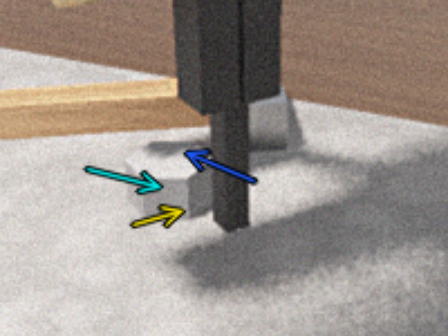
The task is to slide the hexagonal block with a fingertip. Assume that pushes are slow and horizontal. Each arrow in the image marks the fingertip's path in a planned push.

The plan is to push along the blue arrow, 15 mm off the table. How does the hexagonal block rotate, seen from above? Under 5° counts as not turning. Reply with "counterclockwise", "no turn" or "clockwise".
counterclockwise
